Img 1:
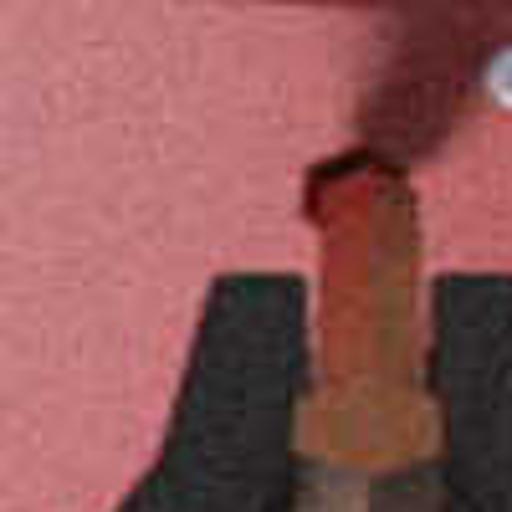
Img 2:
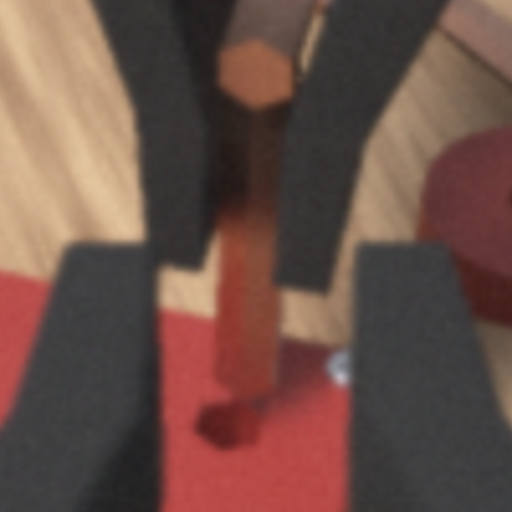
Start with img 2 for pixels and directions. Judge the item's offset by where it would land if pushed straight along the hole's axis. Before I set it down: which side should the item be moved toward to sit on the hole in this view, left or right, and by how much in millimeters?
Left, 2 millimeters
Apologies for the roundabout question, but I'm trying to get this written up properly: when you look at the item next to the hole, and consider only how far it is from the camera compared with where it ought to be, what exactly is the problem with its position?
It's too far from the camera
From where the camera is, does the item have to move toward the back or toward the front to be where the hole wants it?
front
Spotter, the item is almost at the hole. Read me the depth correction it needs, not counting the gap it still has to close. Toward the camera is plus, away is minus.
+2 mm
